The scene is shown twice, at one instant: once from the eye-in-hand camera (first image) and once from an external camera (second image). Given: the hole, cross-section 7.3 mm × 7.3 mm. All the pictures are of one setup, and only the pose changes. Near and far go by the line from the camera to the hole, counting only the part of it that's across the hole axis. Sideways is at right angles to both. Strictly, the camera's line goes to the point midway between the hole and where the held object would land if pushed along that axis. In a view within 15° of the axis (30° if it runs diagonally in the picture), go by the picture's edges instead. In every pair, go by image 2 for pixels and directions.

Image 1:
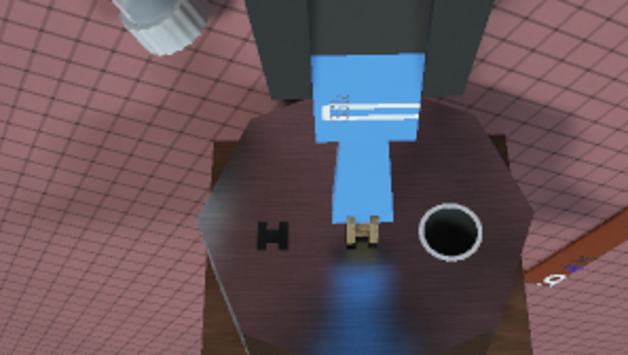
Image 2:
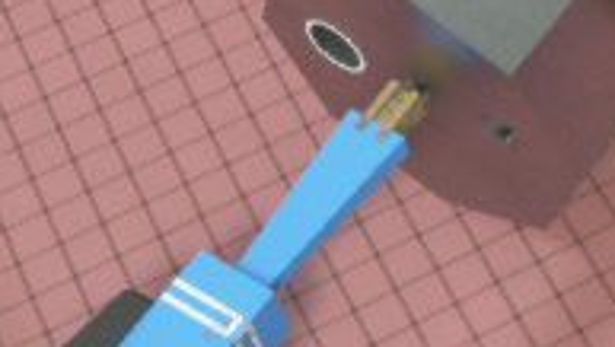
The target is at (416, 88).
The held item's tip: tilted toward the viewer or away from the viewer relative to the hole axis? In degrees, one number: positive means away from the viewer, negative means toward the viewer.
0.0
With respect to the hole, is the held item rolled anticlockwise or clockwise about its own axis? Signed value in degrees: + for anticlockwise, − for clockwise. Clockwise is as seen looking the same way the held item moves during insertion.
0.0
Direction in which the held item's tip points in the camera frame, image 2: [0.53, -0.68, 0.51]
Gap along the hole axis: 2.1 mm

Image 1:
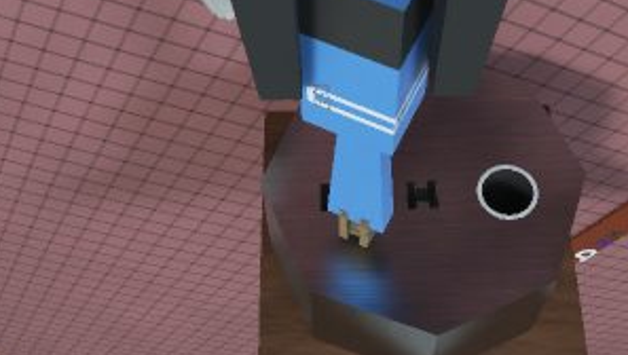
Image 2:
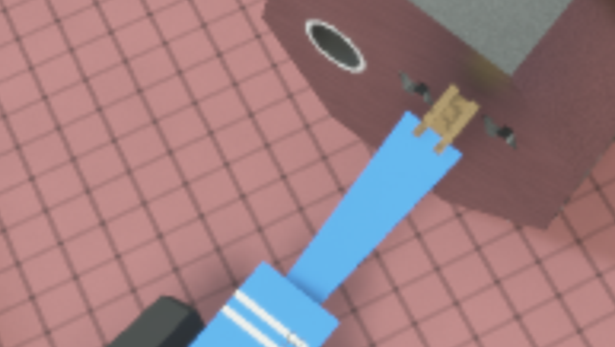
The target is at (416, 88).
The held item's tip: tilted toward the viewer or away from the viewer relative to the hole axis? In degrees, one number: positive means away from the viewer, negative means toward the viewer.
-0.2
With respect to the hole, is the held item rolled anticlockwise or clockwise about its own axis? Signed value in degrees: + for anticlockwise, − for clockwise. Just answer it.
-26.9
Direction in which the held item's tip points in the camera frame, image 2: [0.53, -0.68, 0.50]
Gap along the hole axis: 2.6 mm

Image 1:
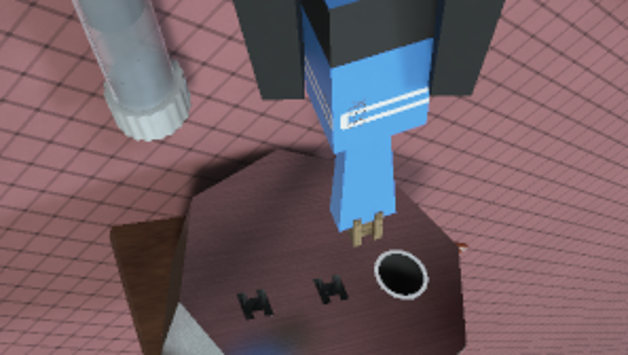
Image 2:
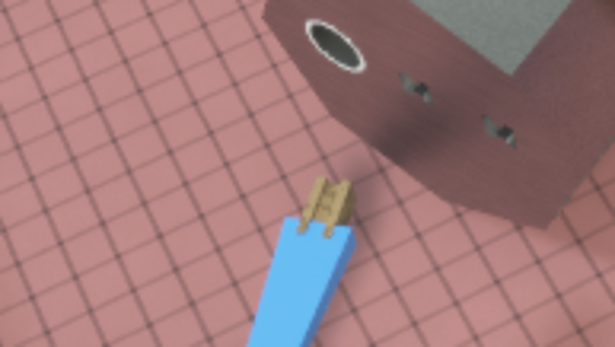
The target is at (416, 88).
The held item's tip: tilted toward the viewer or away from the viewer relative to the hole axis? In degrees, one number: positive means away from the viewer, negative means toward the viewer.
10.2
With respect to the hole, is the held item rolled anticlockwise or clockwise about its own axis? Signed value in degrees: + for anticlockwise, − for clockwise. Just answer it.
-0.4
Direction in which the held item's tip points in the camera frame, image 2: [0.21, -0.77, 0.60]
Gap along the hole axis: 25.5 mm
